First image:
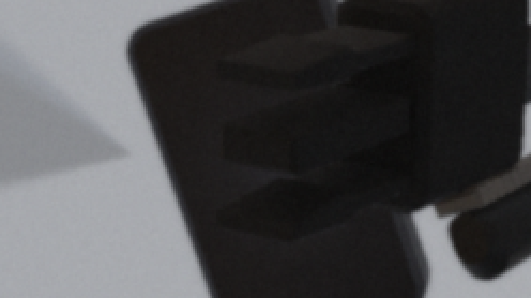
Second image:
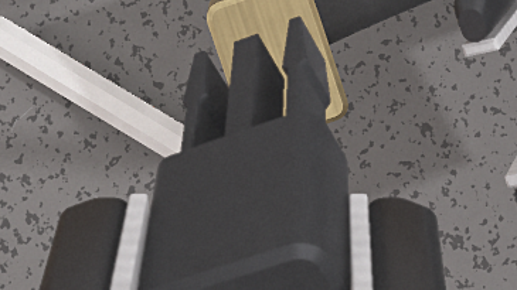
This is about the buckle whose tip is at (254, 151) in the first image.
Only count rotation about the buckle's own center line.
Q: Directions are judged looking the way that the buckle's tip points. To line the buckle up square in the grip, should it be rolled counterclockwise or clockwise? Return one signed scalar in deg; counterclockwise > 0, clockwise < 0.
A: -24

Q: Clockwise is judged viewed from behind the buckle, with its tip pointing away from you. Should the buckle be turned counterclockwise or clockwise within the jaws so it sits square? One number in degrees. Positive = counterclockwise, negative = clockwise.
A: -24

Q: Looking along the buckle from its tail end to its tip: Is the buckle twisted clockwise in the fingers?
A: No
